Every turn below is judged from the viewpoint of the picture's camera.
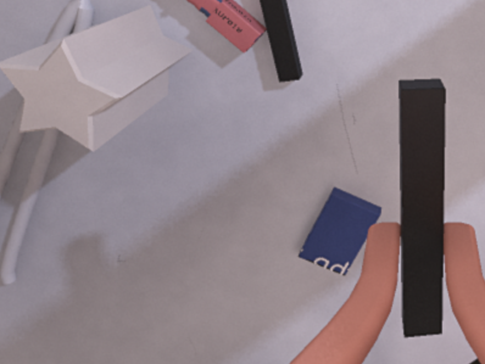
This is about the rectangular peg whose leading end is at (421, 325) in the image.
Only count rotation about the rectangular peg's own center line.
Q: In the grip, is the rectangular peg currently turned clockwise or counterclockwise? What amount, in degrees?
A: Counterclockwise, 7 degrees
